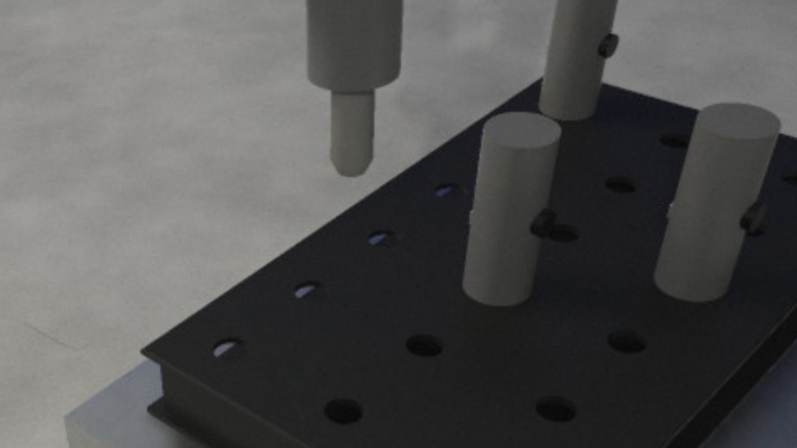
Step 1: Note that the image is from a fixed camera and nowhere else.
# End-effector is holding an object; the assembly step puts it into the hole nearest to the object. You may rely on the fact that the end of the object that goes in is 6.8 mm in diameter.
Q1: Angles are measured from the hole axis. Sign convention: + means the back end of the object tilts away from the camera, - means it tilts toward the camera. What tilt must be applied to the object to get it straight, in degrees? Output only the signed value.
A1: -2

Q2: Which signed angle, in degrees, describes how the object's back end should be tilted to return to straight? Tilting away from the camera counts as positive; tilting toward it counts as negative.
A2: -2°

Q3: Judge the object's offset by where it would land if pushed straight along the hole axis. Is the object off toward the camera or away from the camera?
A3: away from the camera

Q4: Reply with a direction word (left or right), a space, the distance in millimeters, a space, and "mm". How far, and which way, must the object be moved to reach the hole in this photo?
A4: right 1 mm
